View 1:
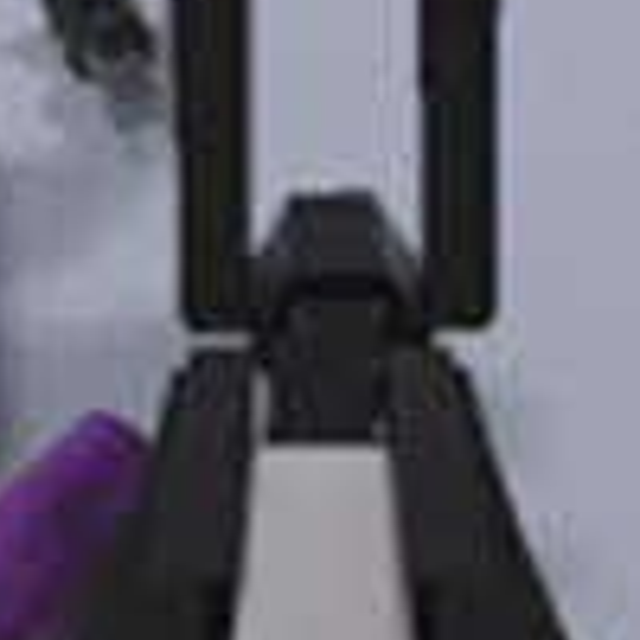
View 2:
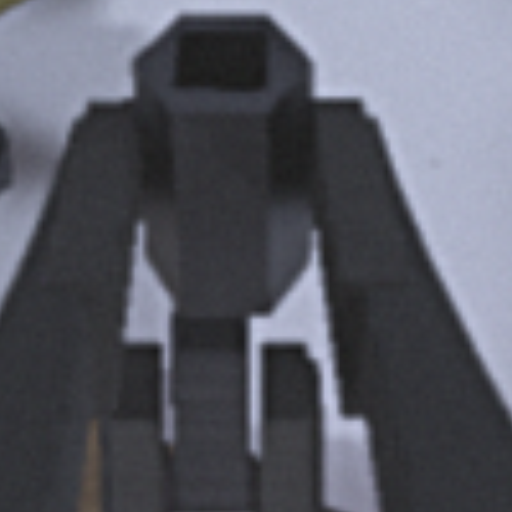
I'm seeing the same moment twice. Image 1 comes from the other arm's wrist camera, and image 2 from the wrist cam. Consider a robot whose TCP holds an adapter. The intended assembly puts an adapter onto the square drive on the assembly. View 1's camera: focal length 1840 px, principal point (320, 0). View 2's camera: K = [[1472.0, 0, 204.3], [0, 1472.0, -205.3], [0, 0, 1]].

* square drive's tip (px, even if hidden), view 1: (320, 381)
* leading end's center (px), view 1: (342, 350)
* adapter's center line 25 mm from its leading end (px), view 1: (334, 270)
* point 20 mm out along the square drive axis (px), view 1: (319, 309)
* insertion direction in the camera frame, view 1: [0.00, 0.17, -0.99]
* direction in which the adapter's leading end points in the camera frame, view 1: [0.02, 0.17, -0.99]
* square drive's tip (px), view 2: (210, 324)
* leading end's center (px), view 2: (228, 262)
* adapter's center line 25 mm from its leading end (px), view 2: (222, 87)
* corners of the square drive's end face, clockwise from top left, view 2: (176, 297), (244, 297), (245, 351), (174, 352)
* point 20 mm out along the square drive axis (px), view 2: (208, 193)
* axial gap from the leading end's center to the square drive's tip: 9 mm
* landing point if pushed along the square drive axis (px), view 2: (229, 321)
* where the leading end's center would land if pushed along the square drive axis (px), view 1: (344, 386)

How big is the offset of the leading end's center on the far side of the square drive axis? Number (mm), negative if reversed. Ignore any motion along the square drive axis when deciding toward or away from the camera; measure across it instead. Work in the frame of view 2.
0

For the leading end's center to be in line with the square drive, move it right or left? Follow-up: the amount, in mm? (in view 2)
left, 2 mm

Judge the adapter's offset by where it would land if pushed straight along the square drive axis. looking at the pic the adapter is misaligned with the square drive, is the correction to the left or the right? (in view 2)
to the left

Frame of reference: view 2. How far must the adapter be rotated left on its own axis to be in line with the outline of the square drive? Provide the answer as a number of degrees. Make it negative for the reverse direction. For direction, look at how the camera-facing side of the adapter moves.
-2
